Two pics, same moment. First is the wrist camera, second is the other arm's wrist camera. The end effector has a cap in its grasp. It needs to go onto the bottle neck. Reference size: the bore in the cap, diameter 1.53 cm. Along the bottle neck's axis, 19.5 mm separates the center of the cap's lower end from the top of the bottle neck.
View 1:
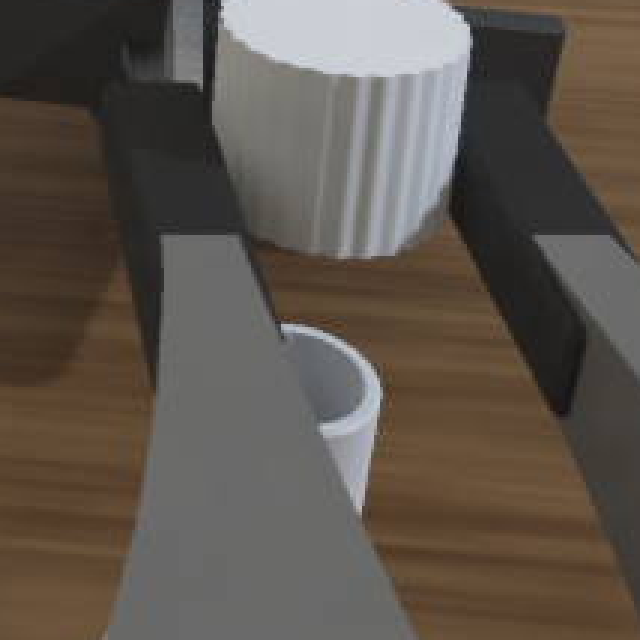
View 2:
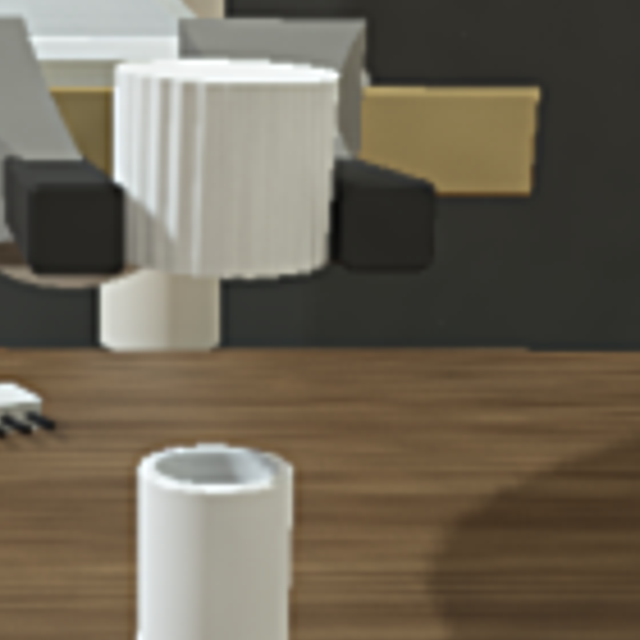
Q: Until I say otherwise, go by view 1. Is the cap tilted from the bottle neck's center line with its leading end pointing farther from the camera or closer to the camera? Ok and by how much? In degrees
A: closer, 3 degrees
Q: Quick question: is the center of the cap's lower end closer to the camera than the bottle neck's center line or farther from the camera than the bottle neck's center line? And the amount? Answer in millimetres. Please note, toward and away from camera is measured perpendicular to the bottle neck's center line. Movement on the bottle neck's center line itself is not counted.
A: closer, 0.2 mm
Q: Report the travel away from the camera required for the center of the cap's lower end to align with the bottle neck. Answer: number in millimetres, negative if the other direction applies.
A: 0.2
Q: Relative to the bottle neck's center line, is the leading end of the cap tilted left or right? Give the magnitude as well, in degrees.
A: right, 2 degrees
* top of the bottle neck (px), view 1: x=296, y=376
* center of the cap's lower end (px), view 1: x=325, y=192
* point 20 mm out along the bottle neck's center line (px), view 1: x=323, y=185
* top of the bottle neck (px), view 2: x=216, y=466
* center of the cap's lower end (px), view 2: x=219, y=253
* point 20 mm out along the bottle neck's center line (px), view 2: x=221, y=248
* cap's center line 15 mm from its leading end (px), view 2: x=227, y=78
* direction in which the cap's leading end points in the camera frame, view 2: [-0.04, 0.93, 0.36]
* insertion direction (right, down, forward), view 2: [-0.01, 0.95, 0.31]
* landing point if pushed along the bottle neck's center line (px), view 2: x=214, y=465
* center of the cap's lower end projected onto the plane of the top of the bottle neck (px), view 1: x=298, y=378
